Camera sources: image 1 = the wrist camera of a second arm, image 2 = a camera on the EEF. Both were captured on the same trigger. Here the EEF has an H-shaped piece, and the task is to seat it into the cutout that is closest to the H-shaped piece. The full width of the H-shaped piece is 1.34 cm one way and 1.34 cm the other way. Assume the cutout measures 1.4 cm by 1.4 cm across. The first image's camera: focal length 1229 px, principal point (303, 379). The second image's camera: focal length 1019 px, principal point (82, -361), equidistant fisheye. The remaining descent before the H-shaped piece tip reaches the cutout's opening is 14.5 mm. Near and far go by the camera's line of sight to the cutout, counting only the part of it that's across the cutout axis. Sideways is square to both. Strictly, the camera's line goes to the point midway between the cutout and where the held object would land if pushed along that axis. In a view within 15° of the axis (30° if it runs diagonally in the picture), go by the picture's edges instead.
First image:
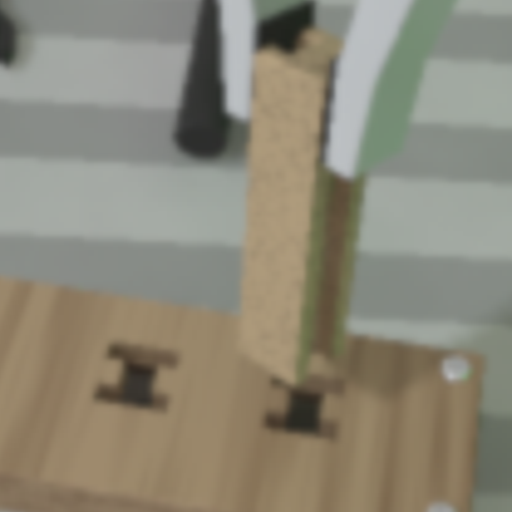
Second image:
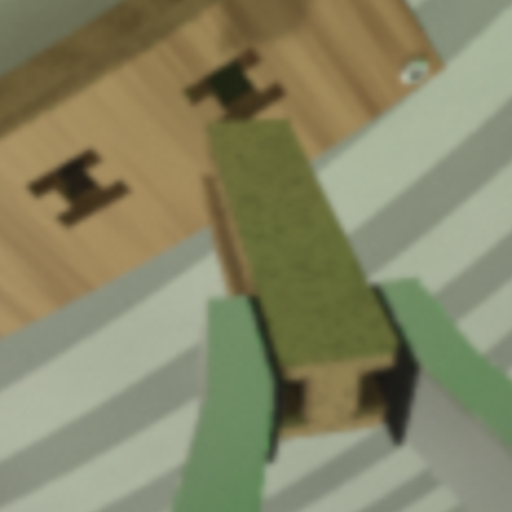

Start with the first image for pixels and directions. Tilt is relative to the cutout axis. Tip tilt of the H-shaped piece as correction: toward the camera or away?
As correction, the tip should be tilted 13° away from the camera.
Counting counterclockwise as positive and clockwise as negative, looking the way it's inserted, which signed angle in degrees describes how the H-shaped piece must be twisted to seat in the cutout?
34°
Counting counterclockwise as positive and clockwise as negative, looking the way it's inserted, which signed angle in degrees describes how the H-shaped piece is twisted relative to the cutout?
-34°
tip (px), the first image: (290, 354)
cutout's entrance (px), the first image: (304, 403)
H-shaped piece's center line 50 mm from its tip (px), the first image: (313, 110)
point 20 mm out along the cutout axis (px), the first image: (312, 341)
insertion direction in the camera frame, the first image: [-0.06, 0.56, 0.83]
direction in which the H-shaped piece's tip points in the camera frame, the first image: [-0.08, 0.73, 0.68]
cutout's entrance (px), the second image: (235, 93)
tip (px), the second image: (242, 154)
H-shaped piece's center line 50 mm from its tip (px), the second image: (315, 347)
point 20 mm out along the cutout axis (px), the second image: (274, 164)
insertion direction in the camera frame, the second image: [-0.17, -0.19, 0.97]
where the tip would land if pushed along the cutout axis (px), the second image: (217, 103)
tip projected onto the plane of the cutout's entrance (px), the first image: (286, 398)
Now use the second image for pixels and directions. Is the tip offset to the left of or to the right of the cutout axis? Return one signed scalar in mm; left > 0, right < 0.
3.6
